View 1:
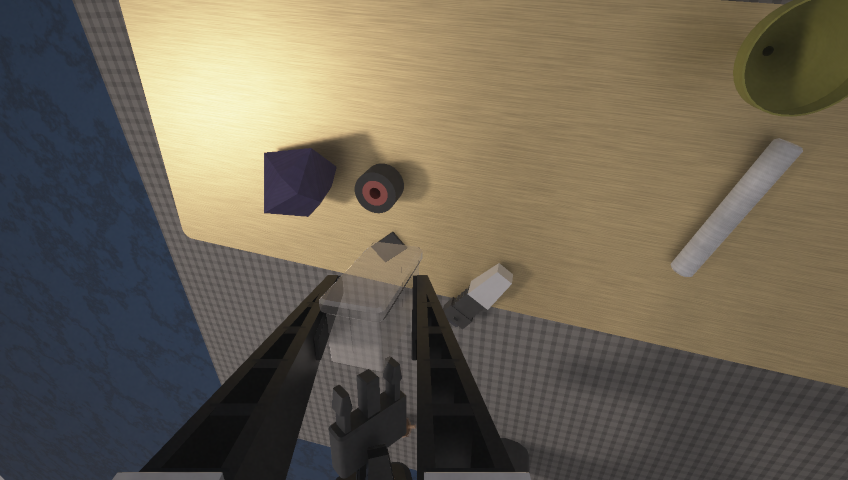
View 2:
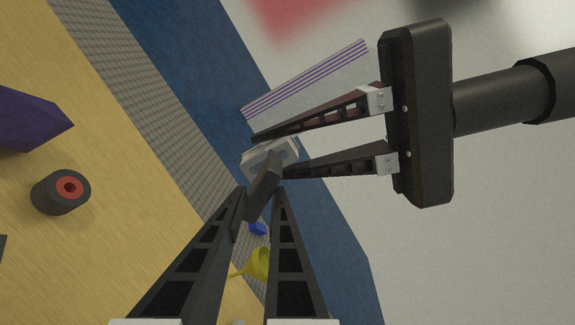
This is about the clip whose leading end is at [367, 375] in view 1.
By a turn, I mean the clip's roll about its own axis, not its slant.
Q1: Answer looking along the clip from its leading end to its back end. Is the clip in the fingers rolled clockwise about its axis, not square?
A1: no
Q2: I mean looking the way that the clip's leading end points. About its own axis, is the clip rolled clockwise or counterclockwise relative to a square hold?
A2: clockwise
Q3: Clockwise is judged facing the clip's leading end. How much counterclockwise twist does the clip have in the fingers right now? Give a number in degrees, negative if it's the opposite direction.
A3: 29
